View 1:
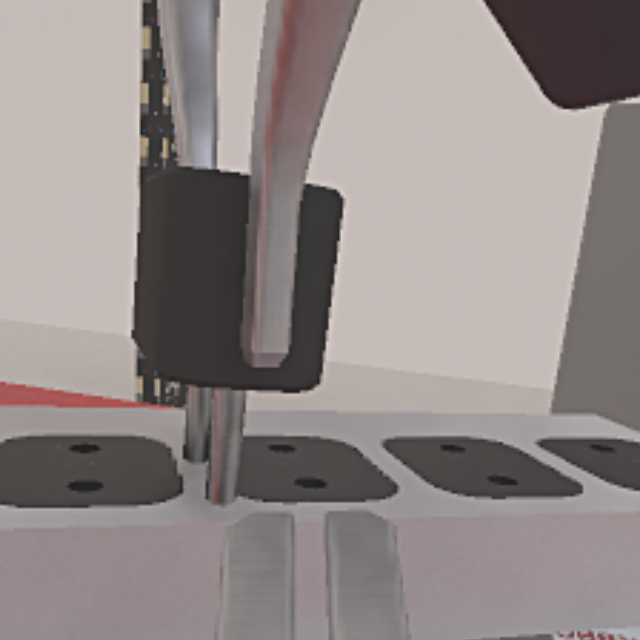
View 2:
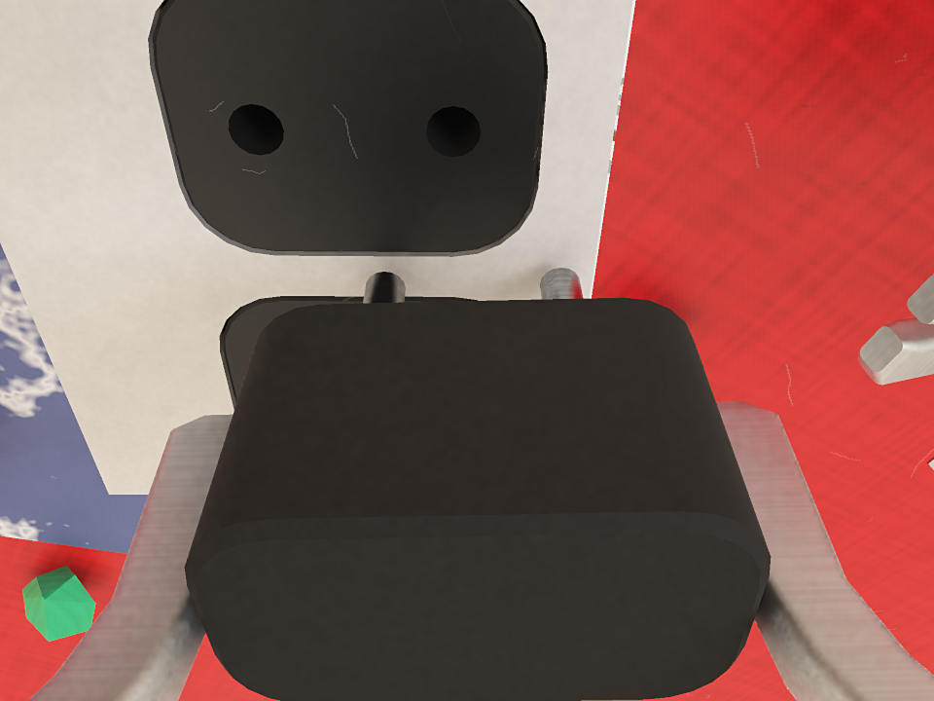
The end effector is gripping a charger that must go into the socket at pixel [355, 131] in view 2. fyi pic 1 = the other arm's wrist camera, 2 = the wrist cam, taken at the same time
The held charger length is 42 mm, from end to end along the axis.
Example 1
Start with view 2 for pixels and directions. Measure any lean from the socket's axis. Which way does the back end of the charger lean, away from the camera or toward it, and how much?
Toward the camera, 2 degrees.
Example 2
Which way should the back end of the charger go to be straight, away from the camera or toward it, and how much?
Away from the camera, 2 degrees.
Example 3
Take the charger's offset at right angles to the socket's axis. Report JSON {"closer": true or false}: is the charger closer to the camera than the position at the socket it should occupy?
{"closer": false}
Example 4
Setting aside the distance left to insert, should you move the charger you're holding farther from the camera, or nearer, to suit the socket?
Nearer
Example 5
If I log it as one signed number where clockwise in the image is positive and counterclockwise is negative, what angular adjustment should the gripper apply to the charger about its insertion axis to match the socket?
2°
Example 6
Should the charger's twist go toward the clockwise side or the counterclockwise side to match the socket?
clockwise
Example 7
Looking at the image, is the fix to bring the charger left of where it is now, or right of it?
The fix is to bring it left.
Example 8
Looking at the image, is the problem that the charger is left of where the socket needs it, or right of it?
It's right of it.
